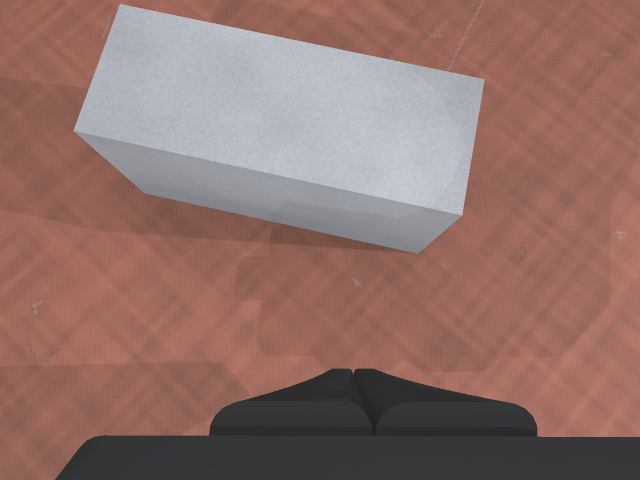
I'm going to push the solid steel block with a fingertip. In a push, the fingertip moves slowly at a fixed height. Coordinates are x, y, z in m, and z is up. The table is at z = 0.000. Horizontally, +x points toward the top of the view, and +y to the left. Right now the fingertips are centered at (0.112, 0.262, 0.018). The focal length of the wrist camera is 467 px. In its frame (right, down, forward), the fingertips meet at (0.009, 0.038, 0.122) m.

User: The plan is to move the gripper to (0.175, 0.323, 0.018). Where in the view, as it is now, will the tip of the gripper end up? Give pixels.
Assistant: (139, 158)

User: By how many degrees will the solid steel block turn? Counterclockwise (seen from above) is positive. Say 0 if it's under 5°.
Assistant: -12

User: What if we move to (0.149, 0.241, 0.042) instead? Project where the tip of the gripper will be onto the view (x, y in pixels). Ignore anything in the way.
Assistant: (451, 229)

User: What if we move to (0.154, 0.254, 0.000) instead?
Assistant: (370, 243)
